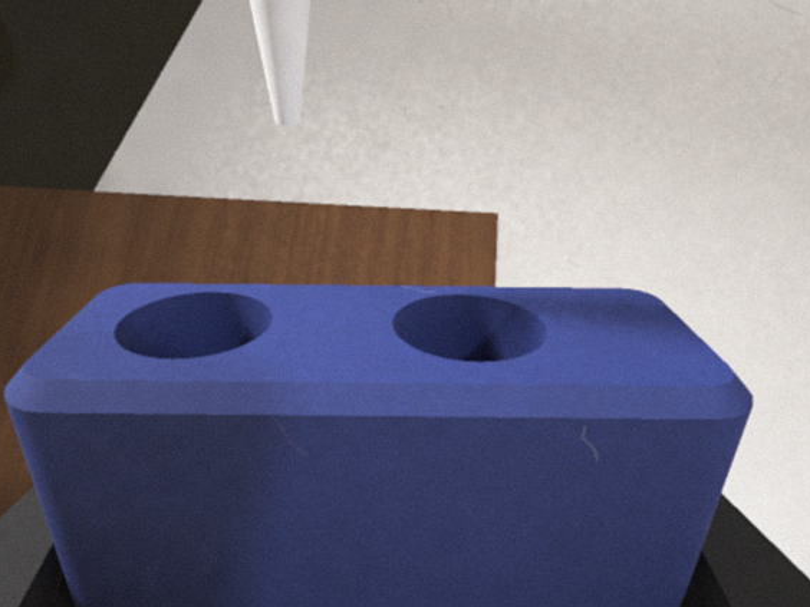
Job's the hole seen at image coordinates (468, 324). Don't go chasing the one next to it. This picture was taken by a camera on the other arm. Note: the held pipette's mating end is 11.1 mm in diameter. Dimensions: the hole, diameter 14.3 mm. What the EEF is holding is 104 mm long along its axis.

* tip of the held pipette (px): (287, 123)
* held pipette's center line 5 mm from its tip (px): (284, 64)
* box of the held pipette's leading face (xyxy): [275, 121, 299, 124]
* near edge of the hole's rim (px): (479, 362)
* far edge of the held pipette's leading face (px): (289, 121)
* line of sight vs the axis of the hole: 64°
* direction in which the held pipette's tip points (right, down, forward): [-0.01, 0.88, 0.47]
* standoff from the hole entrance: 17 mm
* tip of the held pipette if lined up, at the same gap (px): (484, 140)
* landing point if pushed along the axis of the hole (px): (297, 286)
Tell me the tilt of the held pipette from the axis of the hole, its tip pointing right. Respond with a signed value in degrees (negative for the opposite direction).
0
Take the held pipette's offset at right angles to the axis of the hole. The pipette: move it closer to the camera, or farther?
Closer
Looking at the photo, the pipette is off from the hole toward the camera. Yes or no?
No
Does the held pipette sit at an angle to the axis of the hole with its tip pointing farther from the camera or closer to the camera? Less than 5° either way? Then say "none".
none
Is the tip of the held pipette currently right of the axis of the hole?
no
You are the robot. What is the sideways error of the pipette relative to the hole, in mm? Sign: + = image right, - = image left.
-17 mm
